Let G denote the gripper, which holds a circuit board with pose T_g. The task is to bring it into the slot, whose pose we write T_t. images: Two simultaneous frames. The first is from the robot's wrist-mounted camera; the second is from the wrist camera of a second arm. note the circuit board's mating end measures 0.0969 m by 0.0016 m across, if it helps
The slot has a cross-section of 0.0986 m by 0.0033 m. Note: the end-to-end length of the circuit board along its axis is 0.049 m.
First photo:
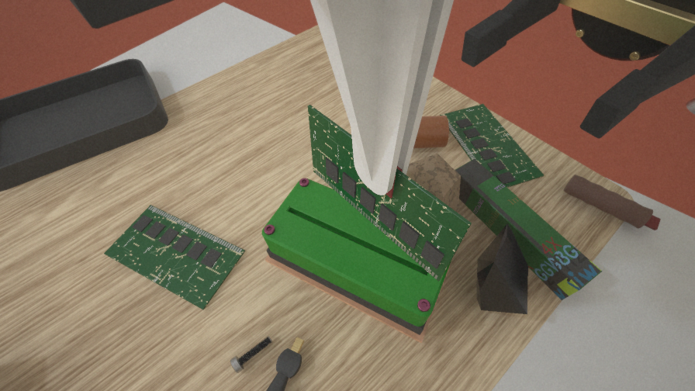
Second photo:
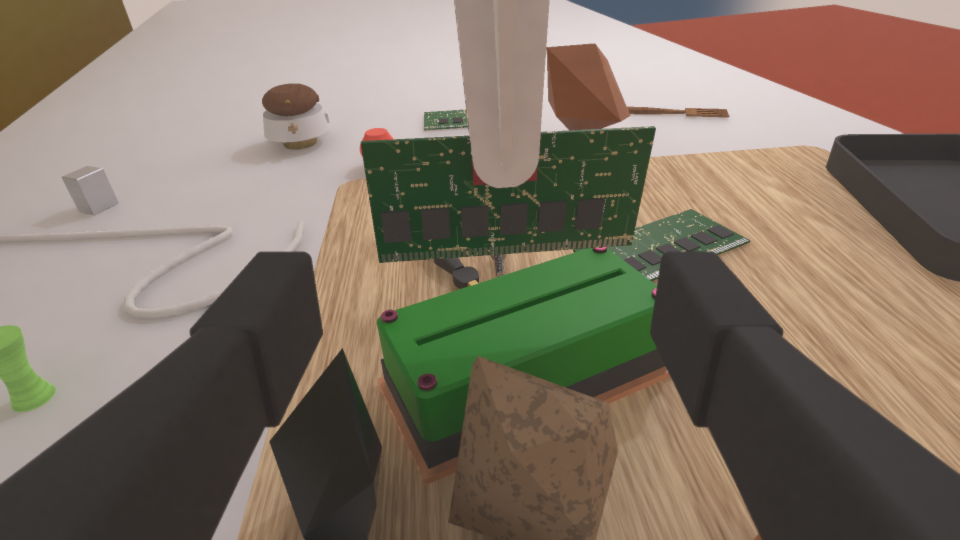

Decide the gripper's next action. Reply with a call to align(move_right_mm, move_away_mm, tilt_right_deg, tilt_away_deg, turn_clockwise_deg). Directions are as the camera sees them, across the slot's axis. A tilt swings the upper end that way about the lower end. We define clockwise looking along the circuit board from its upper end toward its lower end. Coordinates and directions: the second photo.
align(7.4, 5.8, -3, 5, -20)

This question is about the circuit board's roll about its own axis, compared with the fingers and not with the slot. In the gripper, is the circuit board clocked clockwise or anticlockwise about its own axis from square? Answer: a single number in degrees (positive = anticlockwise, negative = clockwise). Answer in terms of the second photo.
1.2

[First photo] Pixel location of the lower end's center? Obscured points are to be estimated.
(369,219)

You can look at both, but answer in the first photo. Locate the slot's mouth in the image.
(353,238)

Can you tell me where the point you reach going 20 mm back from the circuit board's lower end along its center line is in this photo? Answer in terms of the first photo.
(372,196)

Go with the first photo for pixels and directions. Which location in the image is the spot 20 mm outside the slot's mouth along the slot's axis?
(353,222)

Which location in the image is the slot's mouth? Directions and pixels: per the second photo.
(526,303)

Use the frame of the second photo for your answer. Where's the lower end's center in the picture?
(507,253)

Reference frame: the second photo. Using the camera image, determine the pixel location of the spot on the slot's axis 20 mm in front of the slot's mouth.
(526,264)

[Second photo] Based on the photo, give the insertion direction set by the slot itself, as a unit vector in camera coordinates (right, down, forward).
[0.04, 0.82, 0.57]

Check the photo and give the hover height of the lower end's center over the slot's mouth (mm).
29.0 mm

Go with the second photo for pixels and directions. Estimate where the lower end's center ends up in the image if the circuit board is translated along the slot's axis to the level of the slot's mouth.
(508,312)

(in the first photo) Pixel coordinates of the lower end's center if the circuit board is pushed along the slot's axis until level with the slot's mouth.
(368,242)
